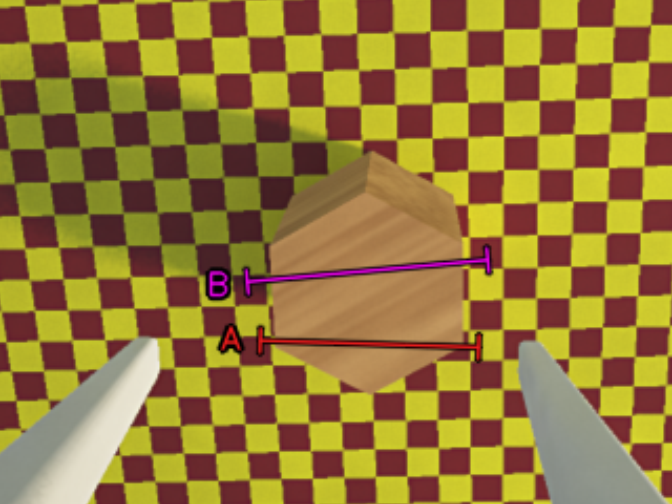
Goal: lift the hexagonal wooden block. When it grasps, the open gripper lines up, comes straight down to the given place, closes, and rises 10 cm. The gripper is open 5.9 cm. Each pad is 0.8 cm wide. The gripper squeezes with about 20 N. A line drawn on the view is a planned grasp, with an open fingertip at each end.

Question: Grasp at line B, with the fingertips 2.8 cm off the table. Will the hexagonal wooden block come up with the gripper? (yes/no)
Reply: yes
